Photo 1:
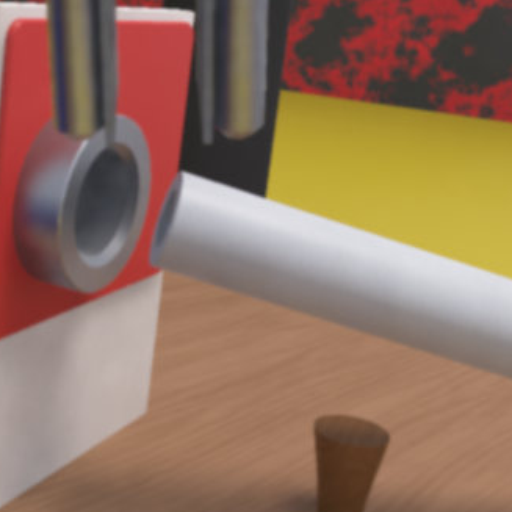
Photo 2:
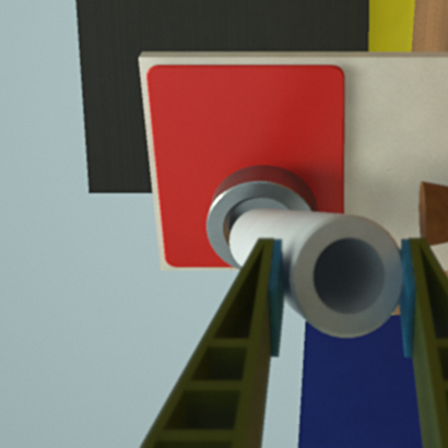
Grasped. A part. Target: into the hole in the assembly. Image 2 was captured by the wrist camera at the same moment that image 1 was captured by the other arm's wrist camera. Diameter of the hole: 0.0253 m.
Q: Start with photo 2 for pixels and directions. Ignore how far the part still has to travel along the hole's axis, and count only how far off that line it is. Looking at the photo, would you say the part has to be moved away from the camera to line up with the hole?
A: Yes
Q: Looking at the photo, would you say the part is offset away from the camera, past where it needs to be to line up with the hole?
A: No
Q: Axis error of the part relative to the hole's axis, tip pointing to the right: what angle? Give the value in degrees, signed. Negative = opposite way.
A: -7
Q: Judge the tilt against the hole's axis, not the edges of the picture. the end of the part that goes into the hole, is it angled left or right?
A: left
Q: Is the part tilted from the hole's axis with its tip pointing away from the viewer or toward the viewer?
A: away
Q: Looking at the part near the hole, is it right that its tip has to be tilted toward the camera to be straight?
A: Yes
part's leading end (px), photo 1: [165, 218]
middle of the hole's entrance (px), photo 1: [108, 204]
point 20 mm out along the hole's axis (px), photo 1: [186, 222]
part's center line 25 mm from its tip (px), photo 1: [267, 251]
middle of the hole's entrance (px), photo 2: [261, 229]
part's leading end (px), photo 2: [261, 240]
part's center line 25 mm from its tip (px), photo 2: [270, 243]
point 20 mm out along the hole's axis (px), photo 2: [256, 262]
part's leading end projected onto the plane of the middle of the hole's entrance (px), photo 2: [264, 219]
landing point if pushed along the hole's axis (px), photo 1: [117, 207]
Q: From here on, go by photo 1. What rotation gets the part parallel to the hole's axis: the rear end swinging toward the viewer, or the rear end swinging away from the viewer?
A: toward
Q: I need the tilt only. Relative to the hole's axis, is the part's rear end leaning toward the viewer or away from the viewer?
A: away
